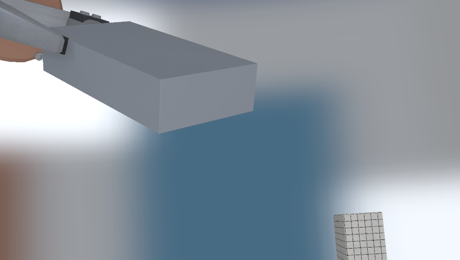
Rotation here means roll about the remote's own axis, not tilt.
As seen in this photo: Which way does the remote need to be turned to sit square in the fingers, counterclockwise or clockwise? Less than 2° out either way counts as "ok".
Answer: Clockwise
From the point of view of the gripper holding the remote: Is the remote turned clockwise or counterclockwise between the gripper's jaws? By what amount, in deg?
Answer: Clockwise, 17°
